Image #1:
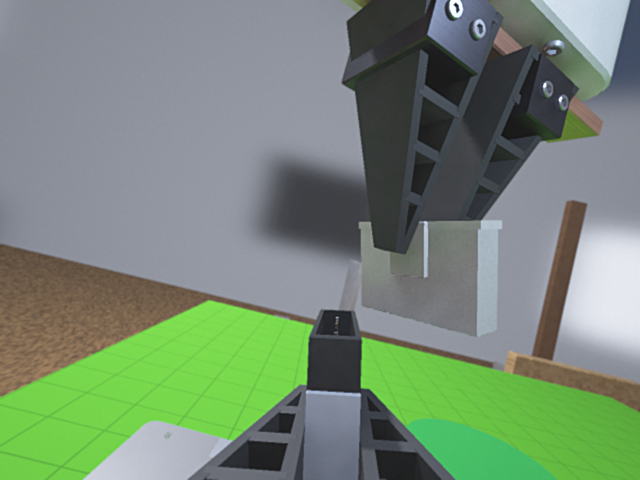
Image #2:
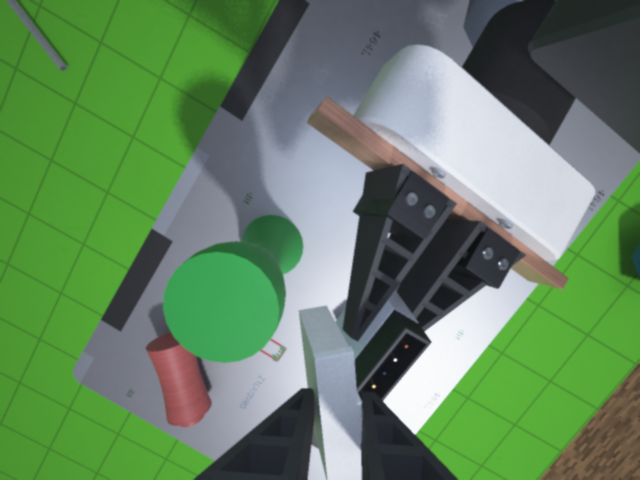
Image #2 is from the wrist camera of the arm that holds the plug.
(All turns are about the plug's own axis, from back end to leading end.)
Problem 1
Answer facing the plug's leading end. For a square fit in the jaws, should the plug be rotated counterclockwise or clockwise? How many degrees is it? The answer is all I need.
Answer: Counterclockwise, 6 degrees

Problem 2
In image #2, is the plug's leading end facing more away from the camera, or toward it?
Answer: Away

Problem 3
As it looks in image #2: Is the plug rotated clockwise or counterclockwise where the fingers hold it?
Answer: Counterclockwise

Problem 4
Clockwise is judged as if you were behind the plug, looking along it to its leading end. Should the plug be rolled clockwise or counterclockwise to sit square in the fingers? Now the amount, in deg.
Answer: Clockwise, 6 degrees
